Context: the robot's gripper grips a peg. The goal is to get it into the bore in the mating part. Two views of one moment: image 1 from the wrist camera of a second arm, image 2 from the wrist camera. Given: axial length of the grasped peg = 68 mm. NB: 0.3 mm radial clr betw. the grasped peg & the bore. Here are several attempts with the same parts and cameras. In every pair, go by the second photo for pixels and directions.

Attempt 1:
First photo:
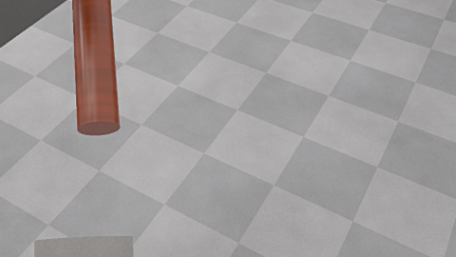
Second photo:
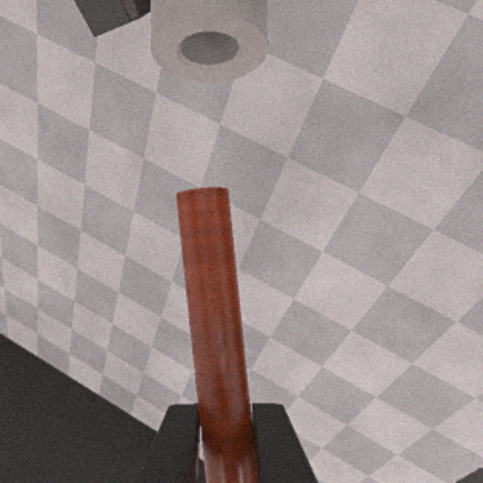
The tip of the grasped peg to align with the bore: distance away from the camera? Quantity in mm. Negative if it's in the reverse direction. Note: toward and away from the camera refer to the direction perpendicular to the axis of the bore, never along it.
-4.2
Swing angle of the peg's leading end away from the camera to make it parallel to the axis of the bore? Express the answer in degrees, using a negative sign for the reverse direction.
5

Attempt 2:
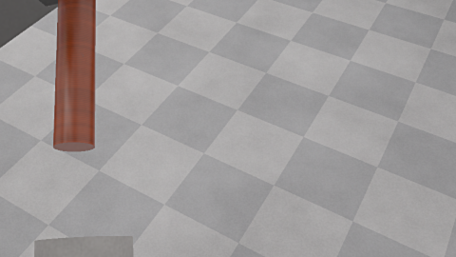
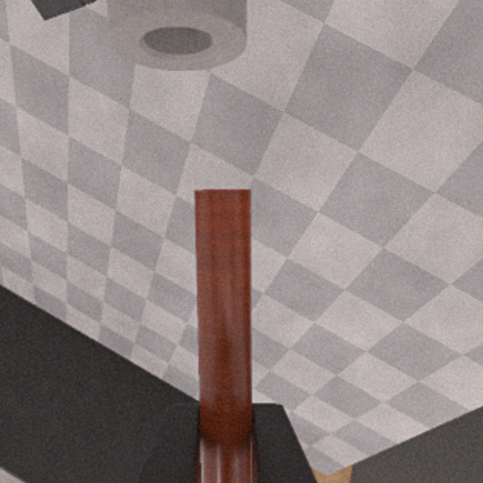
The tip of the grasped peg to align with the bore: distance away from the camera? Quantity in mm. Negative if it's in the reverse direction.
-5.7
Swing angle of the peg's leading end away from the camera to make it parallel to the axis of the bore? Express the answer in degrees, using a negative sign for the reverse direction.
3

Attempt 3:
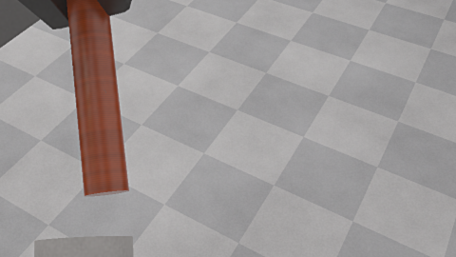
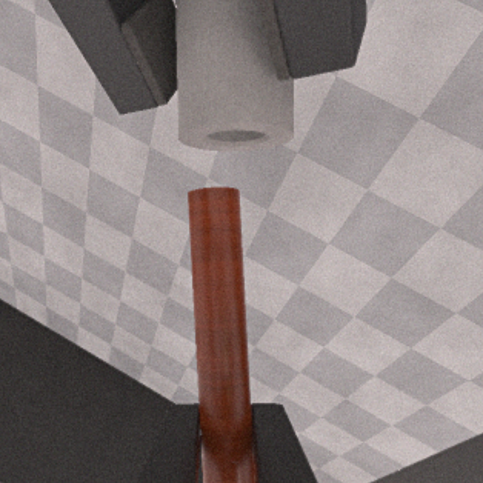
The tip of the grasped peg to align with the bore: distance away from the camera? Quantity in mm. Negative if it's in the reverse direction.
-2.8
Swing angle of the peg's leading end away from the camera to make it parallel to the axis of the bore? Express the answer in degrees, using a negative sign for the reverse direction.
-4
